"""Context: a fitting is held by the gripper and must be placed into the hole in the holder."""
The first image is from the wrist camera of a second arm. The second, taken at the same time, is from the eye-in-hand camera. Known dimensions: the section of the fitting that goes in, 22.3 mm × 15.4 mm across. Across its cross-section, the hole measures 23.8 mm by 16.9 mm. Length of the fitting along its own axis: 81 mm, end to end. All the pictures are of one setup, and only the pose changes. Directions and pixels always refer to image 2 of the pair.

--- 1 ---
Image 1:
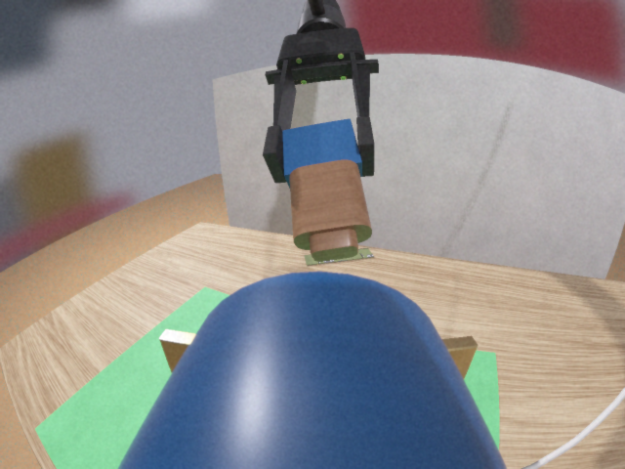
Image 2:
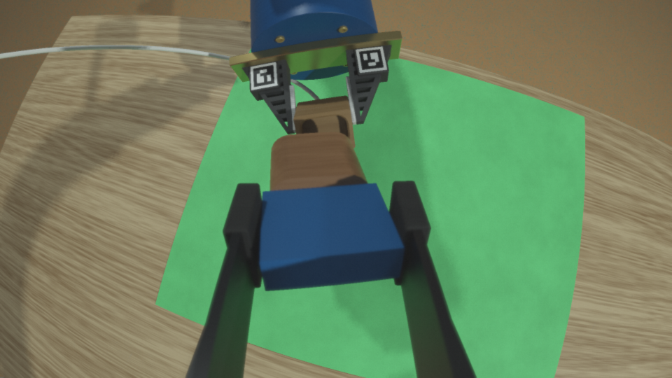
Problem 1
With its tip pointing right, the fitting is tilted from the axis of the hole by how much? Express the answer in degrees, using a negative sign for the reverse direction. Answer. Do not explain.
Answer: -7.0

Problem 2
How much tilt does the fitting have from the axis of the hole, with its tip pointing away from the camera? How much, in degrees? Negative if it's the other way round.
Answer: -0.7

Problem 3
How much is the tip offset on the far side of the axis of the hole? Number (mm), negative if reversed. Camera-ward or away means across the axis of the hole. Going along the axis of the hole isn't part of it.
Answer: 1.5
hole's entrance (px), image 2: (324, 133)

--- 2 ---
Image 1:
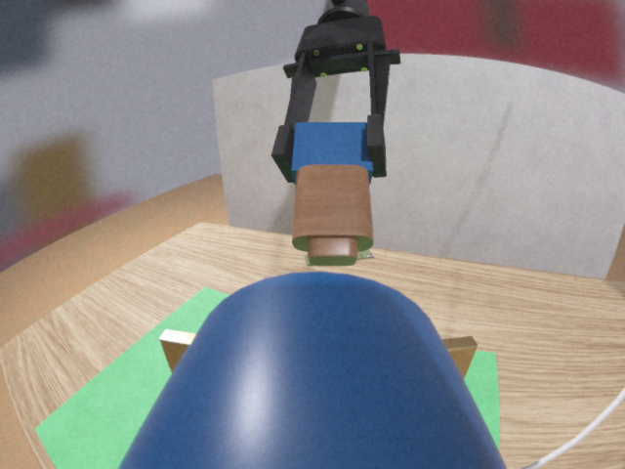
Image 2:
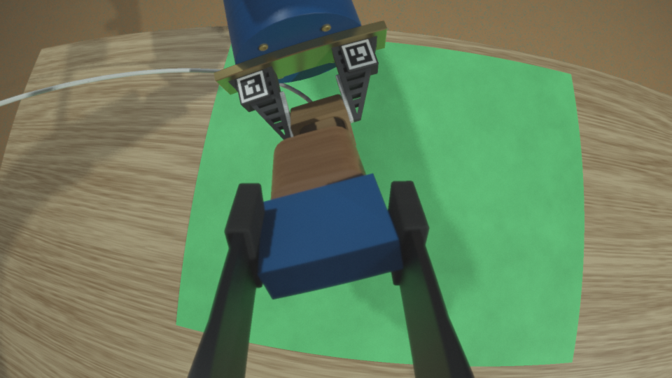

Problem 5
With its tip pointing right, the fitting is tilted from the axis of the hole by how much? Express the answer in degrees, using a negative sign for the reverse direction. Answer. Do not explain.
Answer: 0.0

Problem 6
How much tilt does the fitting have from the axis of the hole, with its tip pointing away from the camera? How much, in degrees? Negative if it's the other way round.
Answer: 0.0

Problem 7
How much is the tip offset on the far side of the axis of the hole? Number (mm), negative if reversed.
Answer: -1.4
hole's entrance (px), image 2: (324, 136)
